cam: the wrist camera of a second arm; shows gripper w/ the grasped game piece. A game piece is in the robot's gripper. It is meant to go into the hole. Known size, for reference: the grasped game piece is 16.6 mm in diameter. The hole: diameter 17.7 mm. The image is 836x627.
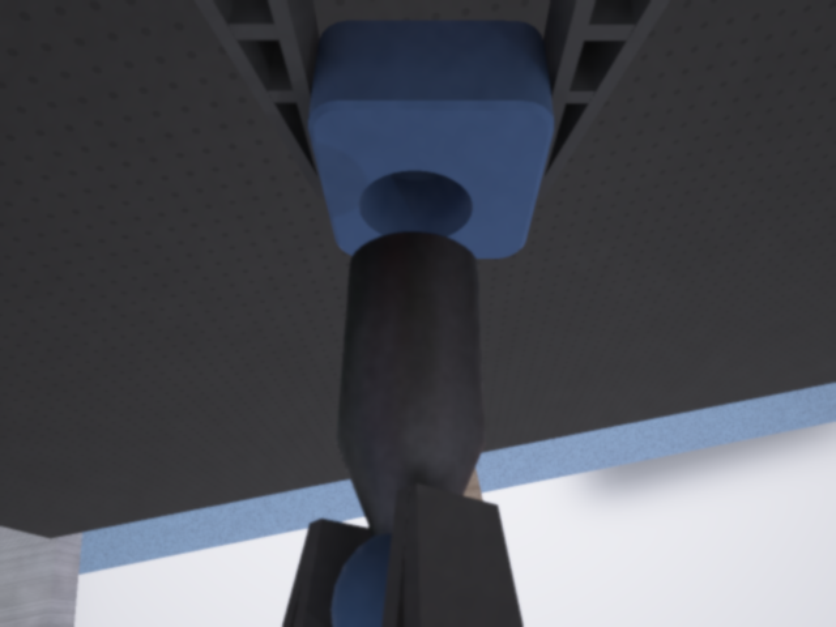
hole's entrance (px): (415, 209)
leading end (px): (414, 266)
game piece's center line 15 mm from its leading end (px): (412, 374)
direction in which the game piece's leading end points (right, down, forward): [0.01, -0.89, 0.45]
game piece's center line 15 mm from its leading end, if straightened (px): (412, 374)
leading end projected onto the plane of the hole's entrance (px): (416, 170)

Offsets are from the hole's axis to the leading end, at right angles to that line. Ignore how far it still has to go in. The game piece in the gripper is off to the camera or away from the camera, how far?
To the camera, 9 mm.

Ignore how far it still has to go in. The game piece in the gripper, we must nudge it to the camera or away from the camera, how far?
Away from the camera, 9 mm.

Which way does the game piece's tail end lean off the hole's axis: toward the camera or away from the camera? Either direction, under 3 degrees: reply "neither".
neither
